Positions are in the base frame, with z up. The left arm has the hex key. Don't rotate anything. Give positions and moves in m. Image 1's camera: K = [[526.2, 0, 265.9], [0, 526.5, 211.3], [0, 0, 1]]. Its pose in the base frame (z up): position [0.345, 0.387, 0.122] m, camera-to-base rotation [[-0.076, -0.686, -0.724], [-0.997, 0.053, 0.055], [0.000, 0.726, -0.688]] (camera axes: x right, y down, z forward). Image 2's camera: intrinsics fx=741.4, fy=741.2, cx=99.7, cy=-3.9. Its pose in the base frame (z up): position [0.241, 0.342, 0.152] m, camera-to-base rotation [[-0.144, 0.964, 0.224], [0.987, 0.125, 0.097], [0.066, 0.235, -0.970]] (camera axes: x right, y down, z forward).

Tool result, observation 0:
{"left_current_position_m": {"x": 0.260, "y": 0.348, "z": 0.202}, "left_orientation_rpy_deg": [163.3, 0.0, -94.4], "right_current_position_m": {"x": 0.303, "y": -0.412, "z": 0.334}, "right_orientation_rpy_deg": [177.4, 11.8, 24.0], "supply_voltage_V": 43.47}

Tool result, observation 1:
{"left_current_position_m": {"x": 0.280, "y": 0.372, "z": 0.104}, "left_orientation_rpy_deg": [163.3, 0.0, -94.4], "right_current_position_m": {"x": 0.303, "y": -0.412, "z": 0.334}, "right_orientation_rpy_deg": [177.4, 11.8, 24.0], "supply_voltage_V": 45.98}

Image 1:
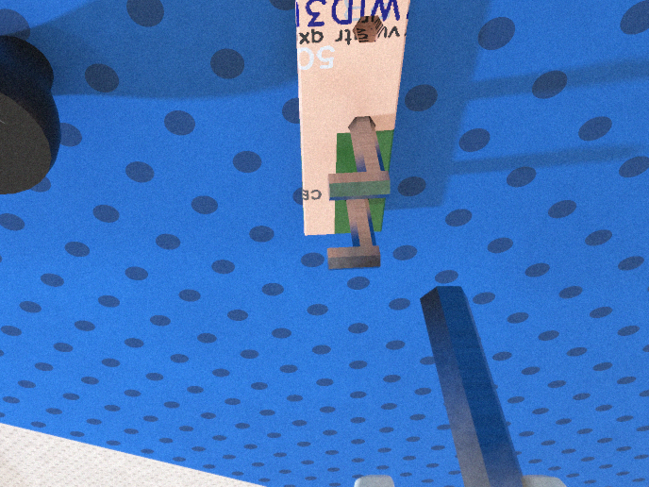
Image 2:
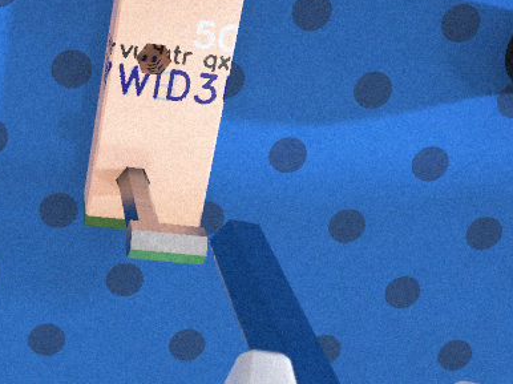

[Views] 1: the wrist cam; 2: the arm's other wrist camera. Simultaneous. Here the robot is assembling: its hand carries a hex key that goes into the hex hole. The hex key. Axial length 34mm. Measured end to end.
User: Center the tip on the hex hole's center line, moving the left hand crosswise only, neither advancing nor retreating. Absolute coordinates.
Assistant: {"x": 0.282, "y": 0.373, "z": 0.104}

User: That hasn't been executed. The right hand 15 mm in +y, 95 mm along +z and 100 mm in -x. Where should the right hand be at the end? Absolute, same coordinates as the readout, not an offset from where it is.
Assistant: {"x": 0.203, "y": -0.397, "z": 0.429}
